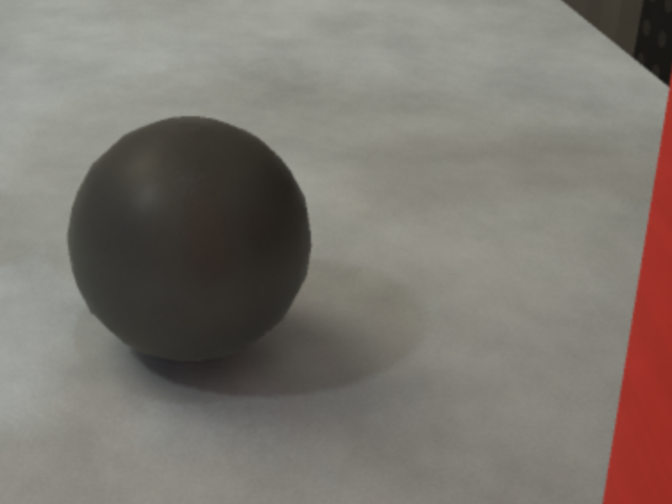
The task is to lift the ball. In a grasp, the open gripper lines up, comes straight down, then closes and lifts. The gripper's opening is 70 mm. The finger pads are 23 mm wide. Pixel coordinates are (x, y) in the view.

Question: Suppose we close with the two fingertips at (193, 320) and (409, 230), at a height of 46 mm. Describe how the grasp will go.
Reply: The fingers miss it, and close on air.
